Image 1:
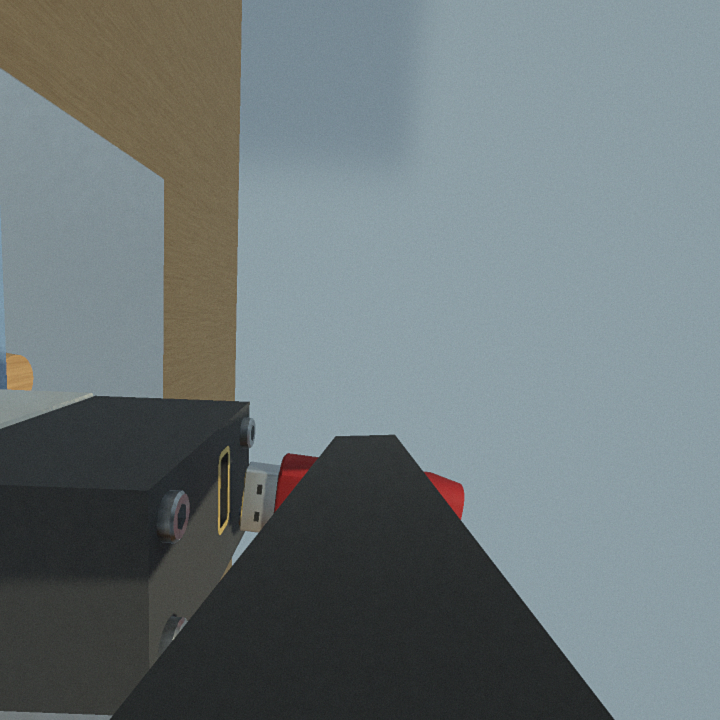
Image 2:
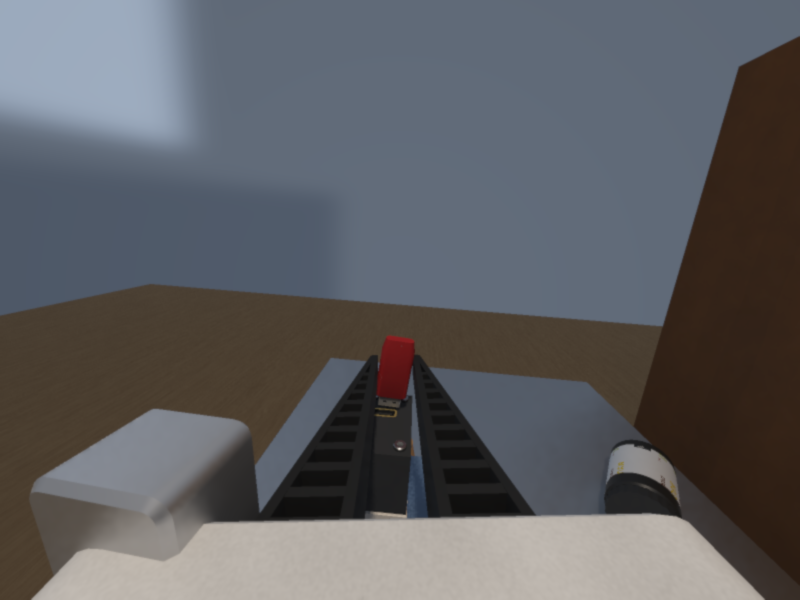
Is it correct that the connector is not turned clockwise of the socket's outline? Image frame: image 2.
Yes

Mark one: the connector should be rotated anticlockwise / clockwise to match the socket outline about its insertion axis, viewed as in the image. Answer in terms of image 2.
clockwise

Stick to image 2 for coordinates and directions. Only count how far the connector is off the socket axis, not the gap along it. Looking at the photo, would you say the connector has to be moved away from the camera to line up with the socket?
No

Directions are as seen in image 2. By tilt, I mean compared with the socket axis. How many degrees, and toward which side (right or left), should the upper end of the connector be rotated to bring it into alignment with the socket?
6° to the left

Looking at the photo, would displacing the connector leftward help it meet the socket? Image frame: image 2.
Yes

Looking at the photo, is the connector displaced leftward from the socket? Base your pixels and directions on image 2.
No
